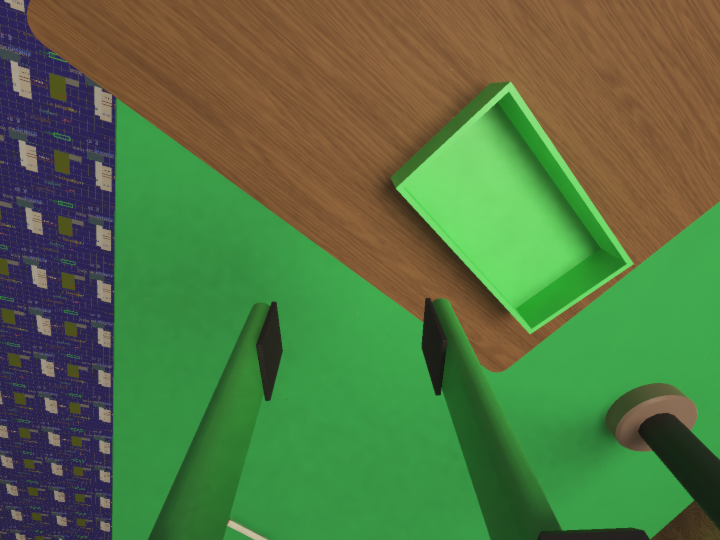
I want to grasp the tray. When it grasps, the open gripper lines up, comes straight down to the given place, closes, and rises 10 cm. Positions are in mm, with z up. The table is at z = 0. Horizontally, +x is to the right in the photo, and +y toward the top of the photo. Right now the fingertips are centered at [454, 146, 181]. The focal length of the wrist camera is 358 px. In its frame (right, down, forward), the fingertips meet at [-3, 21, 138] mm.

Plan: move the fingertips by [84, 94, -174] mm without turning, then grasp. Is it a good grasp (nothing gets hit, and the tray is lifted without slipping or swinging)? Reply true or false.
false

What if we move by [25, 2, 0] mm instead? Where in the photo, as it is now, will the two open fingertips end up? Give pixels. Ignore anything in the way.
[344, 321] and [487, 318]

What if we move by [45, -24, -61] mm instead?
[382, 296] and [477, 294]
